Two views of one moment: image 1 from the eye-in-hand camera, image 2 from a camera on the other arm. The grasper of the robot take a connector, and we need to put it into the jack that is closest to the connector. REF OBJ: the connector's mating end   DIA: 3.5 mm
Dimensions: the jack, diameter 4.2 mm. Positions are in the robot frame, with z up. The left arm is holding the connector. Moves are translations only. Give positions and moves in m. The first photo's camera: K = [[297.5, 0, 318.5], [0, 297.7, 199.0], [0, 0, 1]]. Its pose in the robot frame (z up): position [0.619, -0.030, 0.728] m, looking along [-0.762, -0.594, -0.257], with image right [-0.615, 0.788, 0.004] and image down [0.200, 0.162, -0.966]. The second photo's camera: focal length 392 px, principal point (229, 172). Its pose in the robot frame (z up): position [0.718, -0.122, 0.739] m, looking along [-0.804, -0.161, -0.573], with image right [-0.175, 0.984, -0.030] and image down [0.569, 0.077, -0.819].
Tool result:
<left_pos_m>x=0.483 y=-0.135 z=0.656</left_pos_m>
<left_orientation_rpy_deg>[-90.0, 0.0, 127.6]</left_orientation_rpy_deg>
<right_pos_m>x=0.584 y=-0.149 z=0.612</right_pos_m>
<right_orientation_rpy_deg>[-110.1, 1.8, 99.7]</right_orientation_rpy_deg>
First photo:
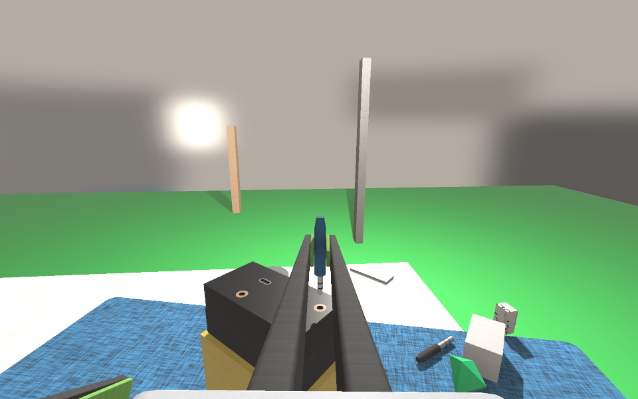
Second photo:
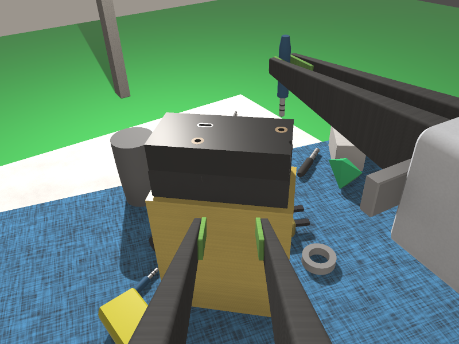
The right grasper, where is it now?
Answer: x=0.584 y=-0.149 z=0.612
